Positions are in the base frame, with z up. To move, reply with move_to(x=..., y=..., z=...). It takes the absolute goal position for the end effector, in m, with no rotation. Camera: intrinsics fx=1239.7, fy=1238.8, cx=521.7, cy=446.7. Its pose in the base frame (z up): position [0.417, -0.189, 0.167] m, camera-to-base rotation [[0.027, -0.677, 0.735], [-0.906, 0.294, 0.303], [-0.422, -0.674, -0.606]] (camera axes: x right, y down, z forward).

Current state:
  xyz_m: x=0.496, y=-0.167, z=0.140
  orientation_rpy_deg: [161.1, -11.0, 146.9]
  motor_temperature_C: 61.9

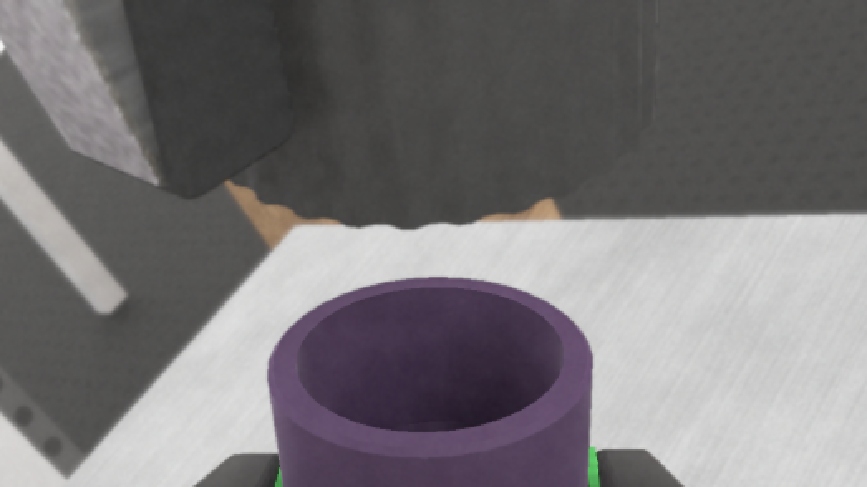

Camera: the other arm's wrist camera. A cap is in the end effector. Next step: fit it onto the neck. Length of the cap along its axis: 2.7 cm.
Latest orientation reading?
[161.1, -11.0, 146.9]

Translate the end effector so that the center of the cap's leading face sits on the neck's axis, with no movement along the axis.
move_to(x=0.493, y=-0.167, z=0.141)
